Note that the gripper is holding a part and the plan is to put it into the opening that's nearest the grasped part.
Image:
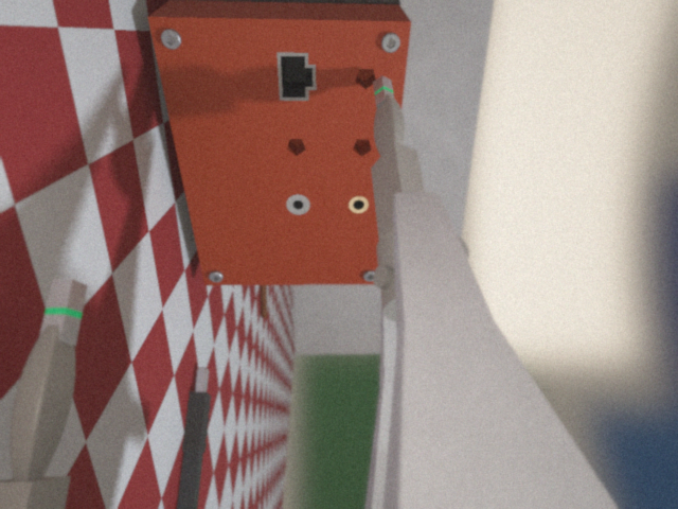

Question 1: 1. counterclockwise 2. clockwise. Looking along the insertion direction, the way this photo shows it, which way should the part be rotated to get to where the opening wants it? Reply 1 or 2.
1
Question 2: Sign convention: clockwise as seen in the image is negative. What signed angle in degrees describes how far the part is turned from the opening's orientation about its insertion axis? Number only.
-26.9
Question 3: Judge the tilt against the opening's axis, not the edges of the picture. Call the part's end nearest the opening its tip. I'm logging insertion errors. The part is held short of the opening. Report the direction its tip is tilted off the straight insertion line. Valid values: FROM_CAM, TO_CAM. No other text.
TO_CAM
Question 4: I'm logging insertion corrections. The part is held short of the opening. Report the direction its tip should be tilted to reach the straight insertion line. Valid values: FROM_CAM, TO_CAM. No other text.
FROM_CAM
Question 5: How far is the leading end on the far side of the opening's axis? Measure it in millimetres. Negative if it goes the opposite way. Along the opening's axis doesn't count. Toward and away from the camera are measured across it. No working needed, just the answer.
+1.8
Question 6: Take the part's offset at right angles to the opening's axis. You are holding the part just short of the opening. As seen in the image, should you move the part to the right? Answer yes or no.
No
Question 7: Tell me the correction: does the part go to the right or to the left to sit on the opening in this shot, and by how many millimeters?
To the left, 4.2 millimeters
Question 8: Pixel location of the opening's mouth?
(366, 78)
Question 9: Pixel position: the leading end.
(382, 83)
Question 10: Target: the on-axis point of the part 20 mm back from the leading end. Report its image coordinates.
(389, 129)
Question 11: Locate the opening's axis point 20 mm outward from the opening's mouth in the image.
(372, 102)
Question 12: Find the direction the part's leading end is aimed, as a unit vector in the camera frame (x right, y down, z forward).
[-0.05, -0.84, 0.54]
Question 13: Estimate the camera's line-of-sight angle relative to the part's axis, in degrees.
37.7
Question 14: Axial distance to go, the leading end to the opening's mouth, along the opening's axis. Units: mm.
3.7 mm
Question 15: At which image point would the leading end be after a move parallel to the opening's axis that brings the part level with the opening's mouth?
(380, 79)
